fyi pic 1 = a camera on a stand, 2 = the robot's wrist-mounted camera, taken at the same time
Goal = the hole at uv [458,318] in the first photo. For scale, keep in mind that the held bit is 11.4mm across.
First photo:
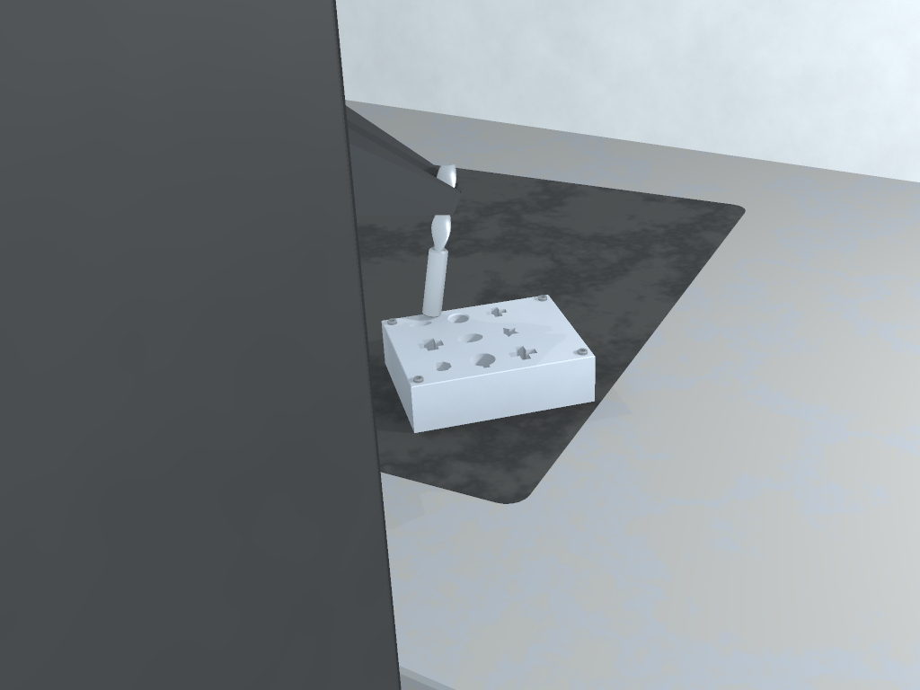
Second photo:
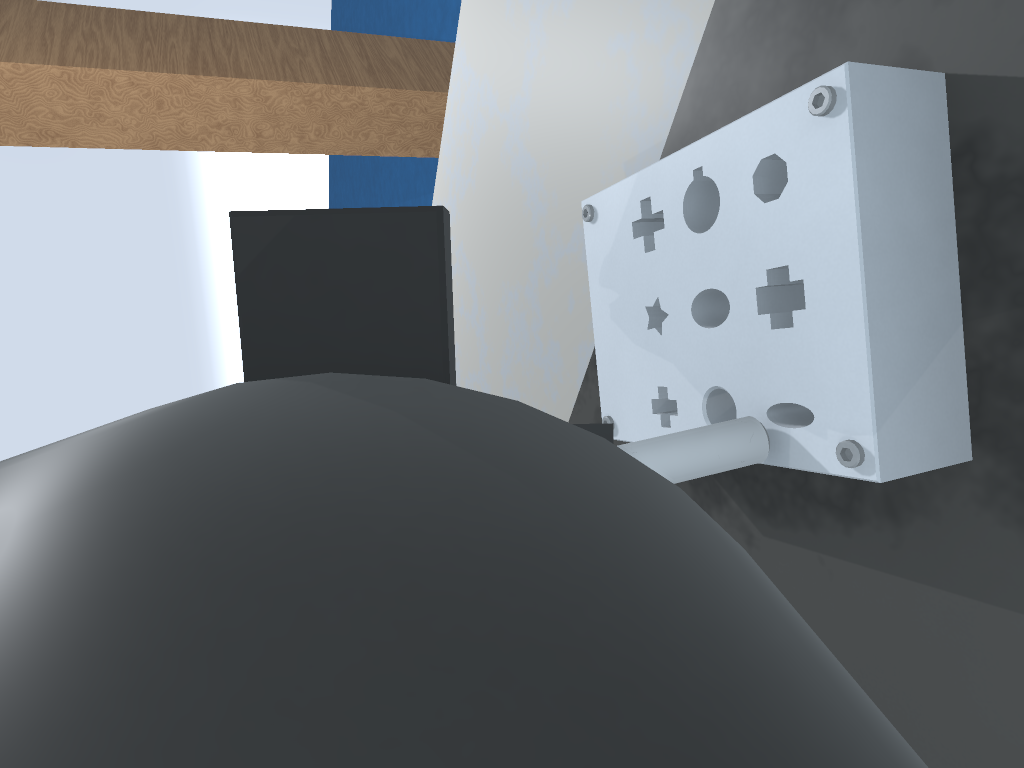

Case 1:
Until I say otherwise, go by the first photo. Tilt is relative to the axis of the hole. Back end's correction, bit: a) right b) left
b
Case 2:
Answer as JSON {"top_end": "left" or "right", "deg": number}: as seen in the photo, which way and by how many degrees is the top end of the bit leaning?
{"top_end": "right", "deg": 9.3}
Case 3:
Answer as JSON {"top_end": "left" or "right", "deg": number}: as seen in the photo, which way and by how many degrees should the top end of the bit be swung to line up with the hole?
{"top_end": "left", "deg": 9.3}
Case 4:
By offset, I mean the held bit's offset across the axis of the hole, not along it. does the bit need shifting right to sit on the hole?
yes
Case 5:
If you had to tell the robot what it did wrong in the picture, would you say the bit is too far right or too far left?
I'd say it's too far left.
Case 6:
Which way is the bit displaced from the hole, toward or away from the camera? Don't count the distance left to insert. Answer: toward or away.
away
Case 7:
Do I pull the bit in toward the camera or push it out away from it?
Pull it in toward the camera, 2.4 mm.
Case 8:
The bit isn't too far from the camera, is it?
Yes, it is.
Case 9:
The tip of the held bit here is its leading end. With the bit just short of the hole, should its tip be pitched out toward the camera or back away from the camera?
Back away from the camera
